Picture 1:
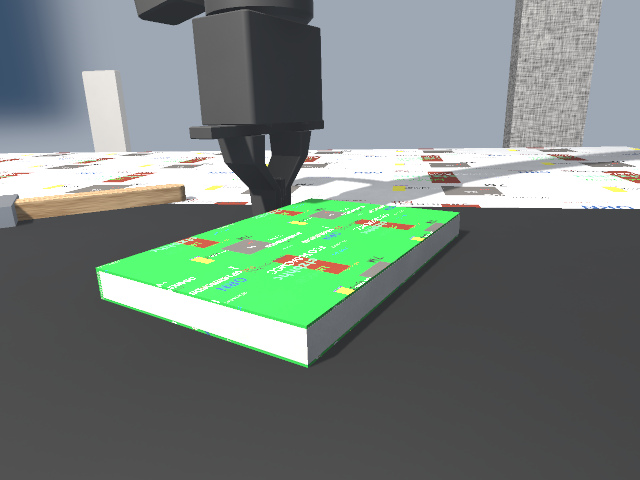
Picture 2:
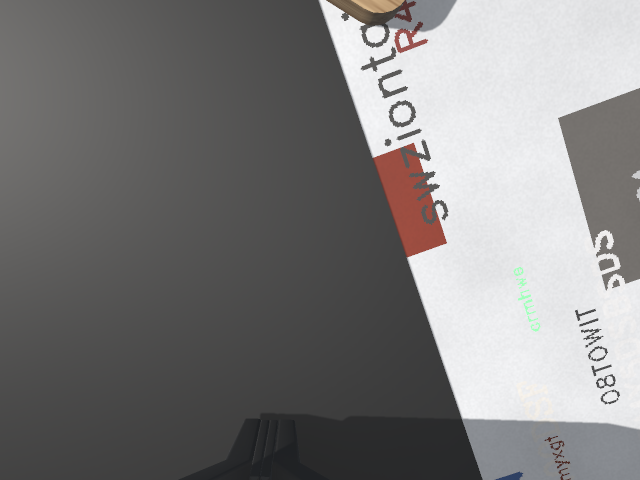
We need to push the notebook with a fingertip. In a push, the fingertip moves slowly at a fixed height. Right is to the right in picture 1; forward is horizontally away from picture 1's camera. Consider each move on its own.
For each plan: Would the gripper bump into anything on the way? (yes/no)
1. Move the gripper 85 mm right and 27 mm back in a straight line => yes
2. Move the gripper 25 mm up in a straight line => no
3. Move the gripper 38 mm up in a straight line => no
